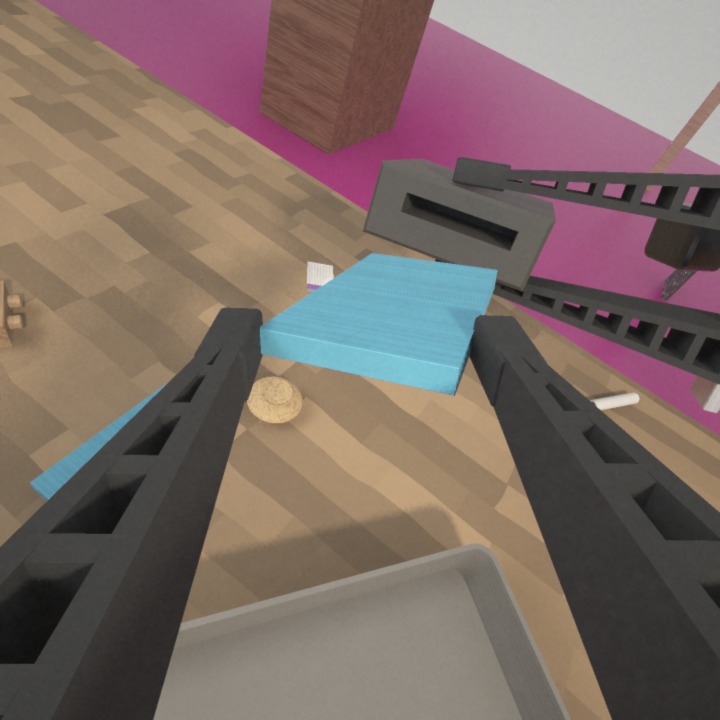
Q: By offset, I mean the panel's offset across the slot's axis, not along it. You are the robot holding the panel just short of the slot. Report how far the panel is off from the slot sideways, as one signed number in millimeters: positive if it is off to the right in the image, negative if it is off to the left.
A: -4 mm
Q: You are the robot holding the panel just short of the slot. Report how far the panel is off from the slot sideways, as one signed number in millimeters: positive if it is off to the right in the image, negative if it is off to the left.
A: -4 mm
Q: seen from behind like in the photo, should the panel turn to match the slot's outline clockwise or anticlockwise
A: clockwise
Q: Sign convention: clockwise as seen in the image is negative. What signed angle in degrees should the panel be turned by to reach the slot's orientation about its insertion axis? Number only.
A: -13
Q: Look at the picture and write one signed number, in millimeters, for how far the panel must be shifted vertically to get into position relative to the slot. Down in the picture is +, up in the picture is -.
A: -14 mm
